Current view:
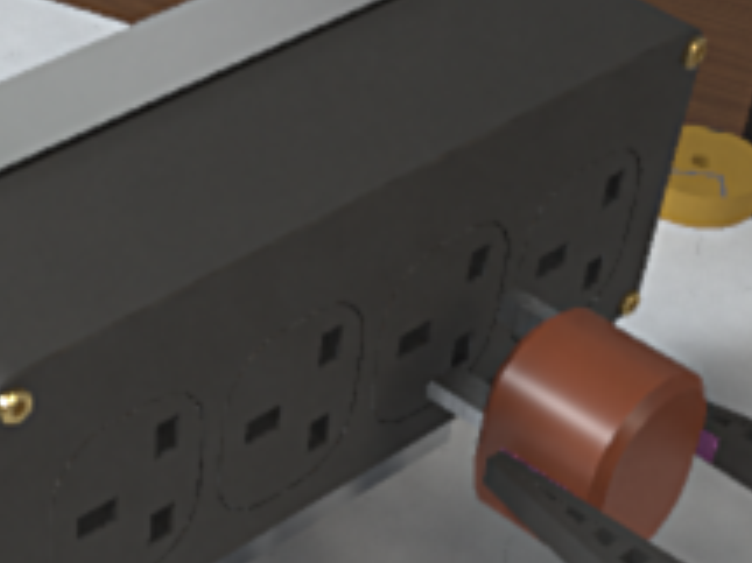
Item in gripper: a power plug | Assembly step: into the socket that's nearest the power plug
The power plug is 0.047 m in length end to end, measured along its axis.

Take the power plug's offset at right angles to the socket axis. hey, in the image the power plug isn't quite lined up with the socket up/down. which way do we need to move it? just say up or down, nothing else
up
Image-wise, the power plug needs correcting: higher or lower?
Higher
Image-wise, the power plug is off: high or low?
Low
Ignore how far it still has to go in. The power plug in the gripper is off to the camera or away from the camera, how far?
To the camera, 4.1 mm.
